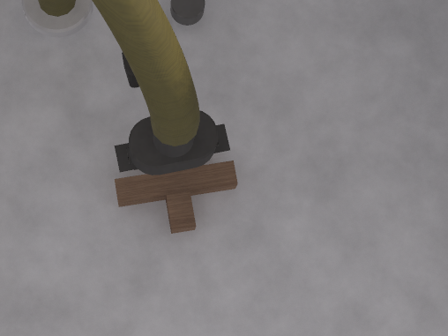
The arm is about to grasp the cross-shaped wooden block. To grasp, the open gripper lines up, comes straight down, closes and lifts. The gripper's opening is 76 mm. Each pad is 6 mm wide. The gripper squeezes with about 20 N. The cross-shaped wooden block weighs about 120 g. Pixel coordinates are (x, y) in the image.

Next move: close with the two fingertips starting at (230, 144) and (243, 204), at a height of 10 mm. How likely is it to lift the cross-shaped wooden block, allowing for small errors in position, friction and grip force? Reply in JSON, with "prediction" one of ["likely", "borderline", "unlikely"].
{"prediction": "unlikely"}
